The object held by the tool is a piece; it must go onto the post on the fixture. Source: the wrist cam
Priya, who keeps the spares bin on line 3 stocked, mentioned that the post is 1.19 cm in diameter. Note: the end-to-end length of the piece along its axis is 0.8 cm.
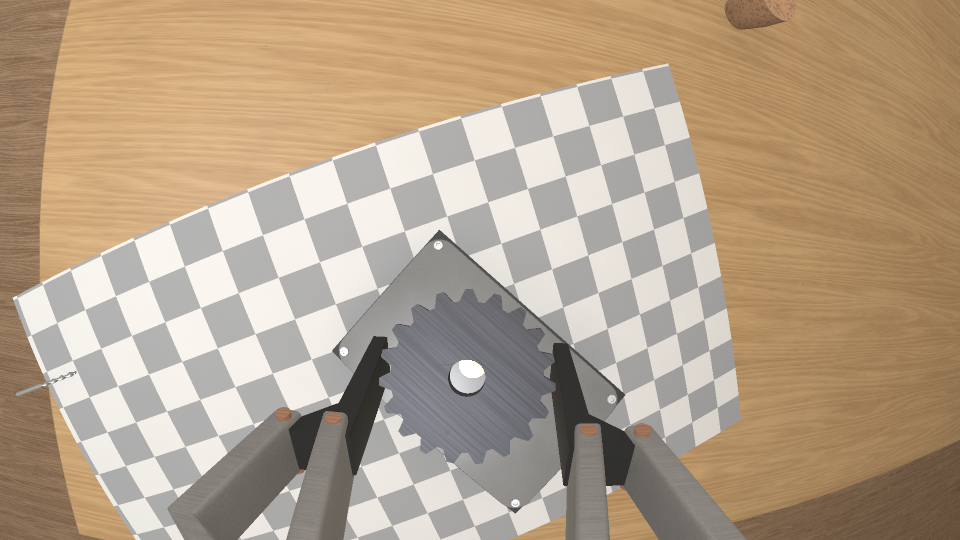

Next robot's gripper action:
It's lined up and straight, so slide it straight on.

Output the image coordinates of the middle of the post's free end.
(472, 364)

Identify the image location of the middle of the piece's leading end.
(467, 375)

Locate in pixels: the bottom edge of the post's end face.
(472, 378)

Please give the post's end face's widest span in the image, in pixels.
28 px

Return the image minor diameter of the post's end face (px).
27 px

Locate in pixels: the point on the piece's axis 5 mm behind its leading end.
(467, 377)

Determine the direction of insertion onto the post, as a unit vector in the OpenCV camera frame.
[0.02, 0.10, 0.99]

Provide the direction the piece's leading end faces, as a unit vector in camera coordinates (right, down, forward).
[0.02, 0.10, 0.99]

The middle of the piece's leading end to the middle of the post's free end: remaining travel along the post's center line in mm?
Can't tell exactly when looking along the axis: about 39 to 62 mm. A look from the side would help.

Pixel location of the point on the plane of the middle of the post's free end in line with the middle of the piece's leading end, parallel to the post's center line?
(472, 364)
